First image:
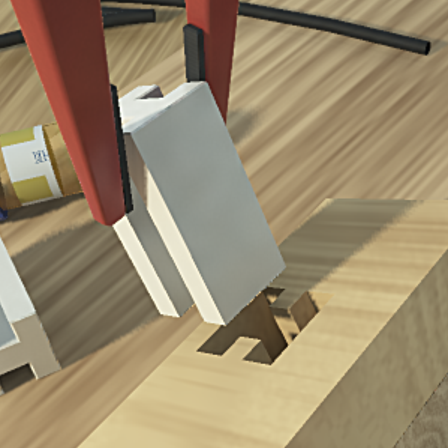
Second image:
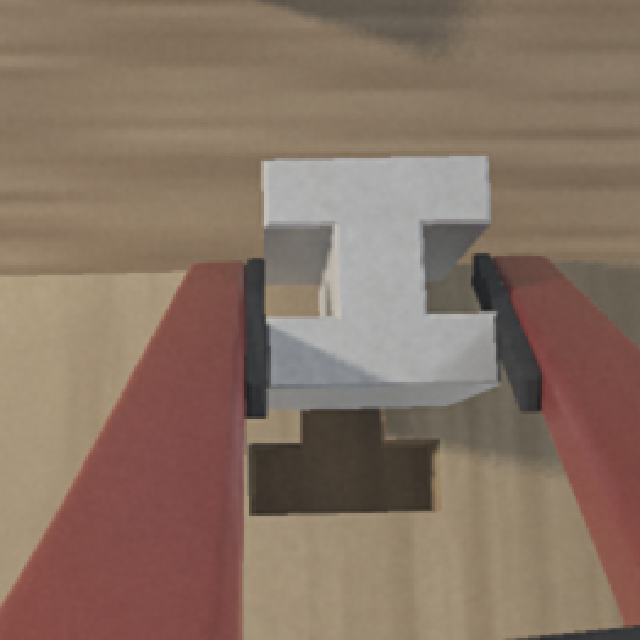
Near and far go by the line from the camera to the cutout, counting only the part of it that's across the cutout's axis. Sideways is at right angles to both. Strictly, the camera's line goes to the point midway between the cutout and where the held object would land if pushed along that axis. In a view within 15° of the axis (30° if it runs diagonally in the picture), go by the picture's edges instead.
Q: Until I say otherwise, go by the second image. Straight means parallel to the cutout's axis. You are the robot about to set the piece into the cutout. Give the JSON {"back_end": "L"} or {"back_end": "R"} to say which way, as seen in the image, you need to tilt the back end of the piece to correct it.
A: {"back_end": "L"}

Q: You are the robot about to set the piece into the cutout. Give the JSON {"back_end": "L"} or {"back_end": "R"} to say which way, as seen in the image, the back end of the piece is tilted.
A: {"back_end": "R"}

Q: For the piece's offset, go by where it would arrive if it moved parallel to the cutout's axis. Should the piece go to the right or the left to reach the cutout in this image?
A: The left

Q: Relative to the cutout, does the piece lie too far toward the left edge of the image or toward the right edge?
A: It lies too far toward the right edge.

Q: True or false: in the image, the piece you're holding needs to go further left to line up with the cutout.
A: True

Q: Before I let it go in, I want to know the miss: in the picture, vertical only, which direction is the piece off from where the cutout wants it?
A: Up

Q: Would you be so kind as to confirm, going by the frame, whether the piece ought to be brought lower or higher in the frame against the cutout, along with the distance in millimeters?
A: Lower, 12 mm
